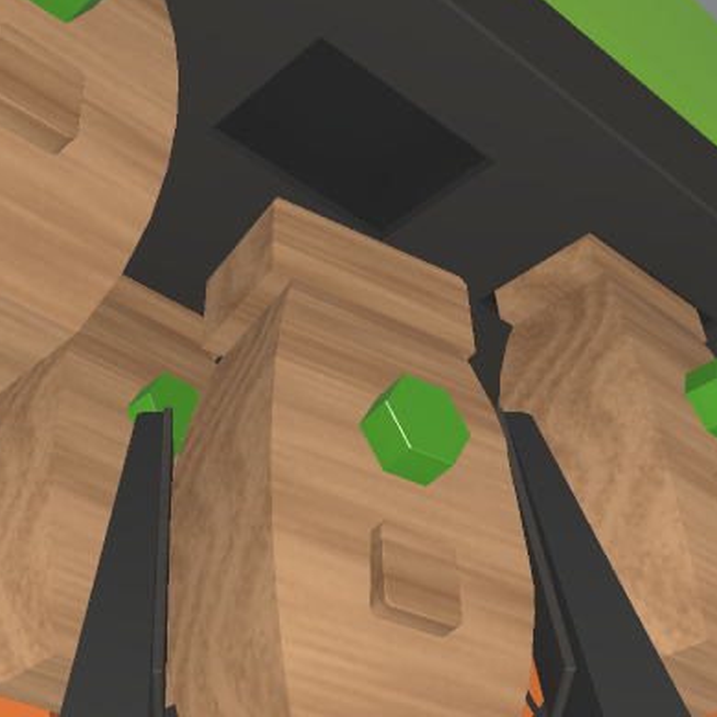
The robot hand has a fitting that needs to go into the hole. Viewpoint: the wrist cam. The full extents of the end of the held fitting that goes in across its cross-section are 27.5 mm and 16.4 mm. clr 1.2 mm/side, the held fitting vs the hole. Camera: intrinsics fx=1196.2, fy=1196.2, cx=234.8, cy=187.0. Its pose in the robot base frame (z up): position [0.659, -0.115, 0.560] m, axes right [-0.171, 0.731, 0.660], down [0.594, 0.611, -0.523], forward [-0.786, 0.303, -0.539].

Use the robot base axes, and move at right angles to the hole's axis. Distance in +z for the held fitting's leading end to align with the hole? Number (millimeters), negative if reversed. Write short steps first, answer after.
Move right ≈ 3.6 mm, along [-0.15, 0.64, 0.75]
Move away from the camera ≈ -8.9 mm, along [-0.18, 0.73, -0.66]
z: 3.6 × 0.75 + -8.9 × -0.66 = 8.6 mm
=> +8.6

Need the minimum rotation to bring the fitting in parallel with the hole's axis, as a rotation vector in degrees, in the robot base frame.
[0, 0, 4]

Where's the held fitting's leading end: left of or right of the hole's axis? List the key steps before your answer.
Leading end at (335, 274), hole at (352, 147)
Gap along the axis ≈ 13.2 mm
Pushed straight in, it lands at (329, 197)
Its miss has a component of 27.9 px left
Scale that way ≈ 7.77 px/mm
Offset = 27.9 / 7.77 = 3.6 mm
=> left

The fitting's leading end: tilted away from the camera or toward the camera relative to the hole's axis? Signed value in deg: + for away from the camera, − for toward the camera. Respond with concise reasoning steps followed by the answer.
Leading end at (335, 274)
50 mm back along its center line: (346, 669)
If it were straight, that would be at (368, 679)
The difference has a component of 10.7 px toward the camera
At about 4.22 px/mm, that's 10.7 / 4.22 = 2.5 mm
Its rear end leans asin(2.5 / 50) = 3° that way, so its leading end points away from the camera
=> +3

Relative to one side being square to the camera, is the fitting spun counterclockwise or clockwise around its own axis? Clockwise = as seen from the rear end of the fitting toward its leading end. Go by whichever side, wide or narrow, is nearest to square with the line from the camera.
clockwise

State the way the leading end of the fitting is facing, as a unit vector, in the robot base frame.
[-0.99, -0.17, 0.00]

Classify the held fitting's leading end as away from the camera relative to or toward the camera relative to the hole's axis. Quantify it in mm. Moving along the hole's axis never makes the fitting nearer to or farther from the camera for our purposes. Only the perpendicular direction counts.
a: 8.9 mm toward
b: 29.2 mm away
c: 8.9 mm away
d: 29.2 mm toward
c

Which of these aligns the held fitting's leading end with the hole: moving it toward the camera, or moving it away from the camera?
toward

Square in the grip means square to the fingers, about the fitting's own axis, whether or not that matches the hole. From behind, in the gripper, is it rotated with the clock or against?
with

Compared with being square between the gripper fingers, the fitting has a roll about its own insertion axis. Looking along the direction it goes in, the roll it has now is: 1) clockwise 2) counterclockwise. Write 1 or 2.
1

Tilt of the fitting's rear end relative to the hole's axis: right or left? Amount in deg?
left, 2°

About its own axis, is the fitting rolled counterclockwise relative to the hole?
yes

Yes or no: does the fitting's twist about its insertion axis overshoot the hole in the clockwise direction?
No
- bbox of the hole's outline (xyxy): [214, 43, 487, 236]
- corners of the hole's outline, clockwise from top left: (214, 131), (320, 43), (487, 162), (380, 236)
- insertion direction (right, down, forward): [0.00, -0.72, 0.69]
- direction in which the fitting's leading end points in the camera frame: [0.04, -0.69, 0.72]
